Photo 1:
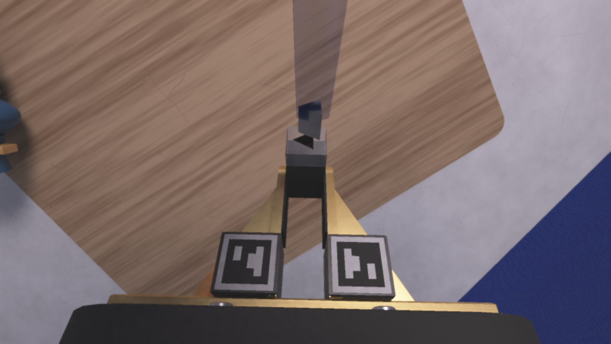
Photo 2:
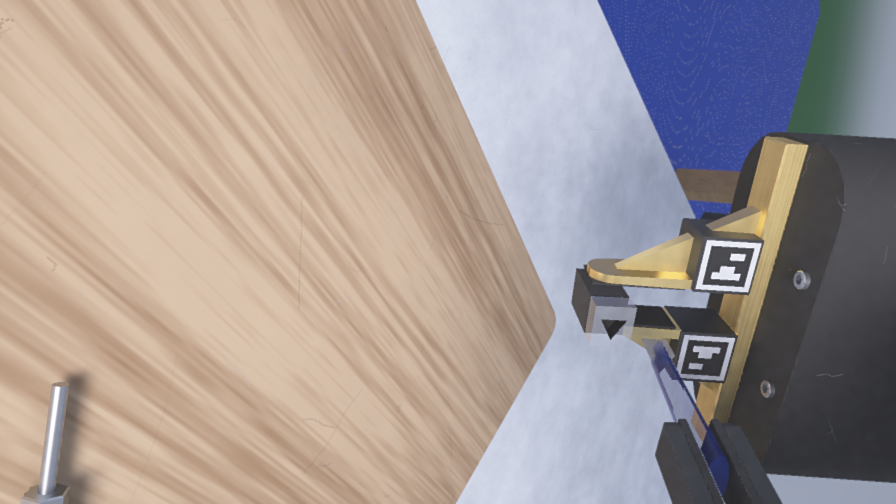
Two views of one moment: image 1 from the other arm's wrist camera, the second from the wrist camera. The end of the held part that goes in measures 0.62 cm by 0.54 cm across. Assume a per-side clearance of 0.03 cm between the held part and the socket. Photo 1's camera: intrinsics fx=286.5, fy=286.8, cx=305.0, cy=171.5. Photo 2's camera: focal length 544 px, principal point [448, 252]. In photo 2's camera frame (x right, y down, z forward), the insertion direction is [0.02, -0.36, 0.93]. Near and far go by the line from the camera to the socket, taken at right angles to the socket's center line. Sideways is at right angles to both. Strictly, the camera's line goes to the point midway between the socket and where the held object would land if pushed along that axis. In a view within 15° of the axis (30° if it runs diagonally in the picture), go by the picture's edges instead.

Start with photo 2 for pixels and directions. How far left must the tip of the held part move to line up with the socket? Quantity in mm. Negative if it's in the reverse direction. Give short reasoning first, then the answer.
Leading end at [652, 345], socket at [612, 326]
Gap along the axis ≈ 11.2 mm
Pushed straight in, it lands at [639, 323]
Its miss has a component of 24.1 px right
Scale that way ≈ 3.74 px/mm
Offset = 24.1 / 3.74 = 6.4 mm
Final answer: 6.4
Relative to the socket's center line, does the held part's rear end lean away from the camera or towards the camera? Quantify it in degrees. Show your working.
Leading end at [652, 345]
30 mm back along its center line: [686, 418]
If it were straight, that would be at [702, 421]
The difference has a component of 8.9 px towards the camera
At about 3.97 px/mm, that's 8.9 / 3.97 = 2.2 mm
Its rear end leans asin(2.2 / 30) = 4° that way, so its leading end points away from the camera
Final answer: towards, 4 degrees
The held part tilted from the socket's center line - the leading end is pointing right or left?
right
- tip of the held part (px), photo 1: [312, 132]
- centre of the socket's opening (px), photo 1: [306, 139]
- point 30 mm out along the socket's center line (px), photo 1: [308, 48]
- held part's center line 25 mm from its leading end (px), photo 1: [318, 33]
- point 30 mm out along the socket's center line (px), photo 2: [648, 392]
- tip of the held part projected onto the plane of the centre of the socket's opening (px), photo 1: [310, 158]
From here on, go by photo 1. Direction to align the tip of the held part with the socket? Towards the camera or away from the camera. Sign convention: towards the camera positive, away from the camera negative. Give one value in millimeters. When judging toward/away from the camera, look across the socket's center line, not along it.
-6.9
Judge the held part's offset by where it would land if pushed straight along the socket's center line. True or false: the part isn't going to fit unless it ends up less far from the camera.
False
